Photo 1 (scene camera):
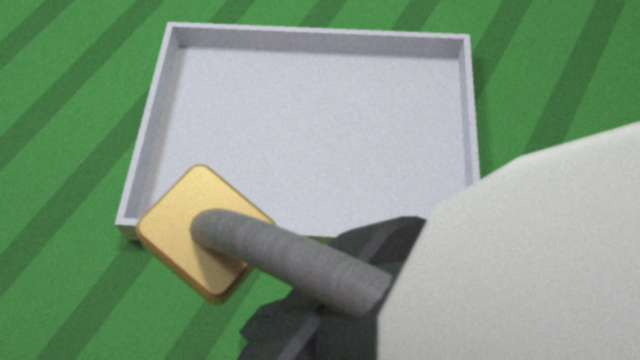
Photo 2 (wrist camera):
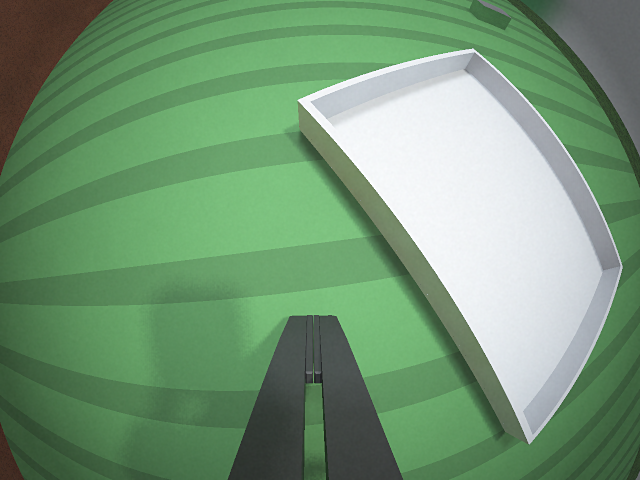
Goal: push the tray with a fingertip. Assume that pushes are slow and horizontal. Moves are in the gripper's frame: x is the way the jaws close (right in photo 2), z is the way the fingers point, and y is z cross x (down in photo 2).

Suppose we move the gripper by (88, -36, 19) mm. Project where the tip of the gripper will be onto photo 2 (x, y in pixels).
(490, 222)

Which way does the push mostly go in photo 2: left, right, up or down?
right

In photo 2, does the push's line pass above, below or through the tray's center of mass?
Through it

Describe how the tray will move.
It slides along with almost no turn.

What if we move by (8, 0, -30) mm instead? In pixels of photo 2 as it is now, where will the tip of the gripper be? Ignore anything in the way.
(343, 374)

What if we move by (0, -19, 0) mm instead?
(312, 273)

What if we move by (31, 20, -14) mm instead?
(394, 378)
